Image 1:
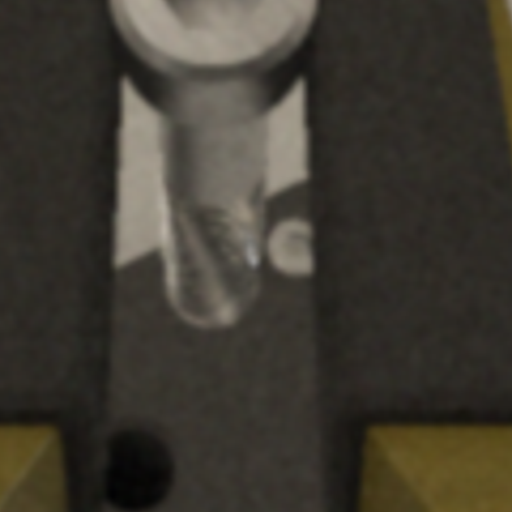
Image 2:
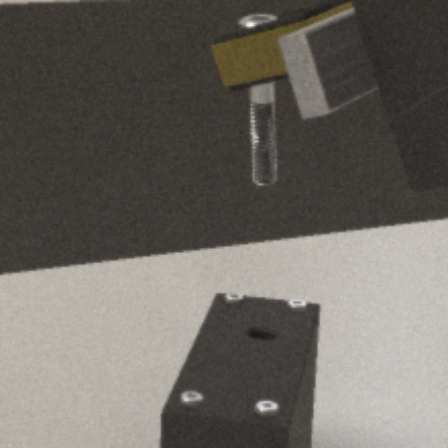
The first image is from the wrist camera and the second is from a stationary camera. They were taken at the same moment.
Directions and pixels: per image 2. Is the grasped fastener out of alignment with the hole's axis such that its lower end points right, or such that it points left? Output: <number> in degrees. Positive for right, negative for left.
4.8

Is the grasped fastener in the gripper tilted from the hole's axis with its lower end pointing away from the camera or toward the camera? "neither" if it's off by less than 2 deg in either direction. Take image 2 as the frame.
Away

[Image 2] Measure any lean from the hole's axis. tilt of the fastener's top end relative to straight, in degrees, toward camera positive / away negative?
+5.8°

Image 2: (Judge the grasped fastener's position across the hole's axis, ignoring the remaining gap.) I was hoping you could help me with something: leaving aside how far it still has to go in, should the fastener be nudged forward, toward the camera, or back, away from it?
forward
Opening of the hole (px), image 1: [135, 467]
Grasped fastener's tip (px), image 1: [213, 282]
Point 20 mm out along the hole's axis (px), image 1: [162, 399]
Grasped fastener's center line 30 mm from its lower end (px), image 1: [213, 79]
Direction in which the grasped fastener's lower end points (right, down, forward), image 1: [0.00, 0.54, 0.84]
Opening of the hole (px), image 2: [262, 333]
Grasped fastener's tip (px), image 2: [265, 180]
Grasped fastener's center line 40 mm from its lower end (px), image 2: [259, 20]
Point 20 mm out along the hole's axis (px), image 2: [266, 255]
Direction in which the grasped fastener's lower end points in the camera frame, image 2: [0.06, 0.95, 0.29]
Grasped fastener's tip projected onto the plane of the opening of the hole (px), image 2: [256, 329]
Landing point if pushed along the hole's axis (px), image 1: [151, 434]
